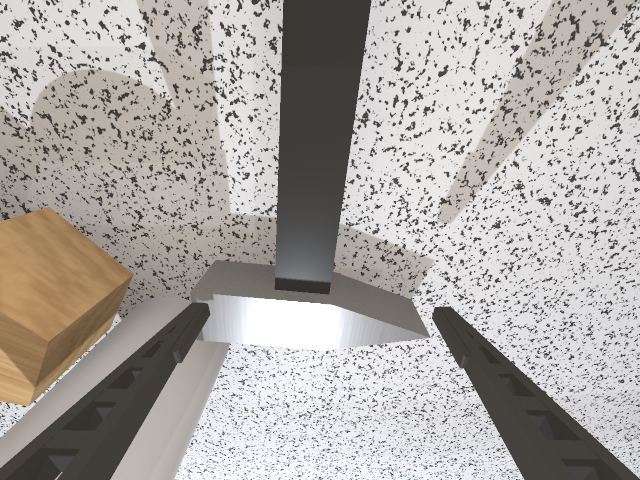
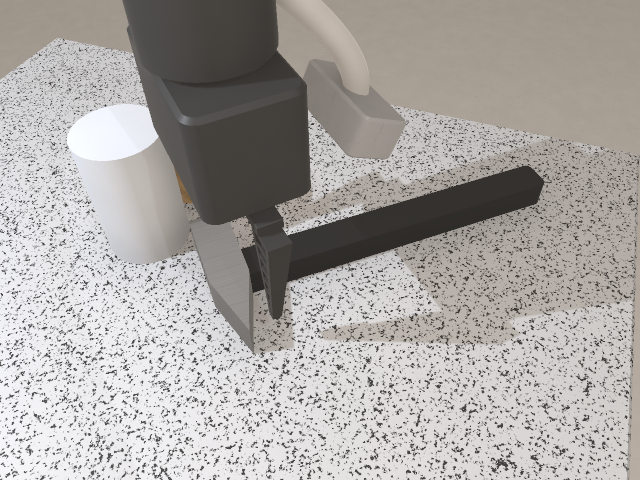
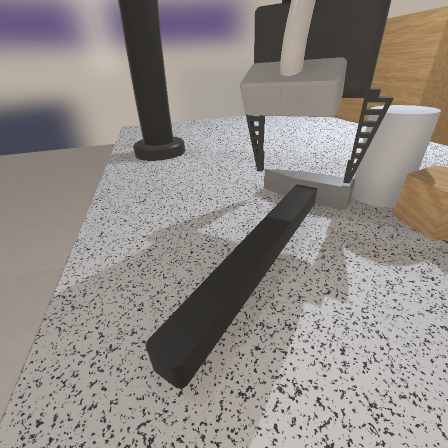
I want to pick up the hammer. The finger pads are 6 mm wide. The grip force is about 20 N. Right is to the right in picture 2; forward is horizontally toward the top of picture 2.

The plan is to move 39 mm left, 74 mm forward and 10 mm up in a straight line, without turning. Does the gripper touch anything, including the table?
Yes
